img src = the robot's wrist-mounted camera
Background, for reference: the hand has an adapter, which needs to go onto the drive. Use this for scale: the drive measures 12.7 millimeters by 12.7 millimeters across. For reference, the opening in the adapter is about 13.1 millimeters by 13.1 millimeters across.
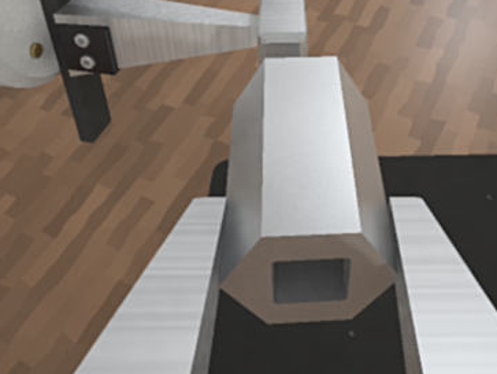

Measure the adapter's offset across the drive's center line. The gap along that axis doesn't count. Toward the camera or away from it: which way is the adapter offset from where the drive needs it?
Away
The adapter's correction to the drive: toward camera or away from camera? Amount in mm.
Toward camera, 0.7 mm.
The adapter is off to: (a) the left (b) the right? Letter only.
b
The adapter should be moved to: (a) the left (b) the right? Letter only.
a
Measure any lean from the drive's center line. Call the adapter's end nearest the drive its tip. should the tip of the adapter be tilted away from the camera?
yes
